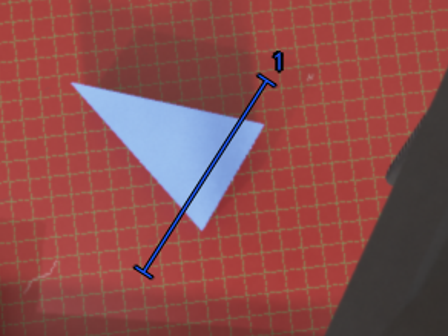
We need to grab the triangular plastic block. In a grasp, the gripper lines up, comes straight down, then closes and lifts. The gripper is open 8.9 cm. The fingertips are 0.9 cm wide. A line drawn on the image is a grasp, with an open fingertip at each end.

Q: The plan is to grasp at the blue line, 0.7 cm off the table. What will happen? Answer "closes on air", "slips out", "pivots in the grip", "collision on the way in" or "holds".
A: holds
